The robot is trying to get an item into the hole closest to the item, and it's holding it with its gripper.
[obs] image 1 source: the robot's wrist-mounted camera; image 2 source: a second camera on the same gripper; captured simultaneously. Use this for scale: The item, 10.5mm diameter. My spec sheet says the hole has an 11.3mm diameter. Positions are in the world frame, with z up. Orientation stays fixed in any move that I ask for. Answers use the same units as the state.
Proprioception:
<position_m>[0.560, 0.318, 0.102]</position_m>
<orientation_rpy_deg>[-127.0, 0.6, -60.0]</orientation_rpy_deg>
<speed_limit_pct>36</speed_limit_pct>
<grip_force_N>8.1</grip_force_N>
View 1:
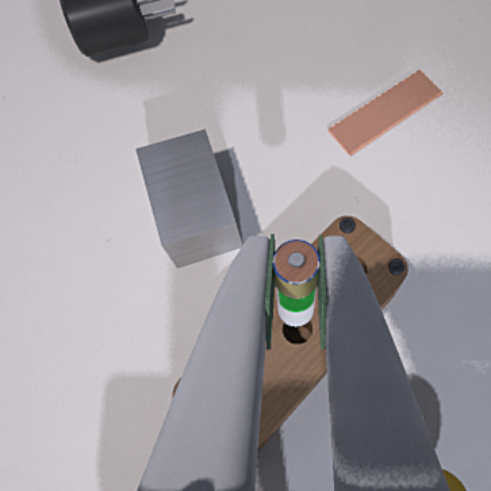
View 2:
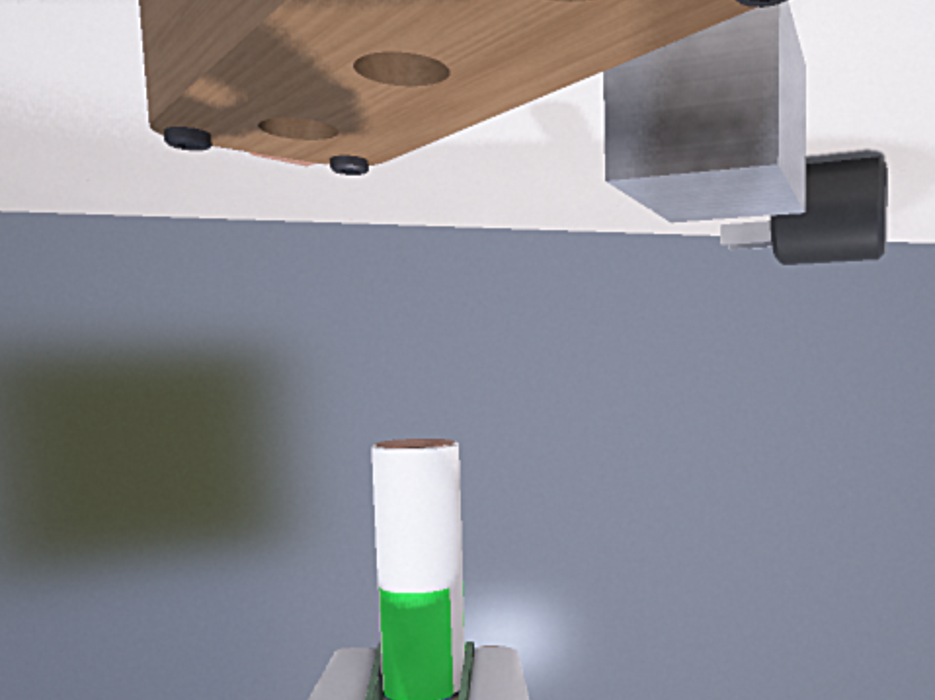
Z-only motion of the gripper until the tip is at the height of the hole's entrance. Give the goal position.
[0.560, 0.318, 0.057]

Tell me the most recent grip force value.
8.1 N
